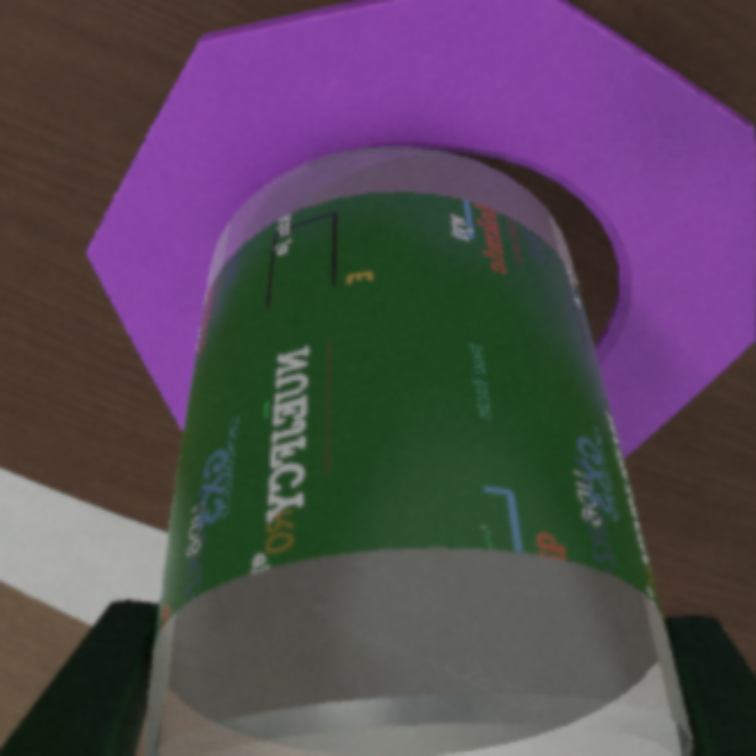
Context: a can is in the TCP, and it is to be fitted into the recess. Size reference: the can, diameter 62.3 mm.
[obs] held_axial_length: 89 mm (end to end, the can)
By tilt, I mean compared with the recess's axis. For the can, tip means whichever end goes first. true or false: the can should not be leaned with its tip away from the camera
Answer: false
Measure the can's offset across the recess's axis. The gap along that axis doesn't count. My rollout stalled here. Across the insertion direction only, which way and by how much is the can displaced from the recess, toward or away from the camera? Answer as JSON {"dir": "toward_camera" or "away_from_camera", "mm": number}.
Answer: {"dir": "toward_camera", "mm": 8.2}
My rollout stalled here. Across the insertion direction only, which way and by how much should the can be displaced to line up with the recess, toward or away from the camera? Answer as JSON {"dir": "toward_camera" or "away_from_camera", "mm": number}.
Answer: {"dir": "away_from_camera", "mm": 8.2}
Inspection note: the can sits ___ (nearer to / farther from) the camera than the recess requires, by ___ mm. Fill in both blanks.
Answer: Nearer to, 8.2 mm
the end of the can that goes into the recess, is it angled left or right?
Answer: left
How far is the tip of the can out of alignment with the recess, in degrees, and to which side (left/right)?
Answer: 3 degrees, left
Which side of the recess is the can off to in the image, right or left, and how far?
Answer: Left, 9.4 mm
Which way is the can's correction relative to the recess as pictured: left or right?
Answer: Right
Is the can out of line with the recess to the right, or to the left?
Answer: left
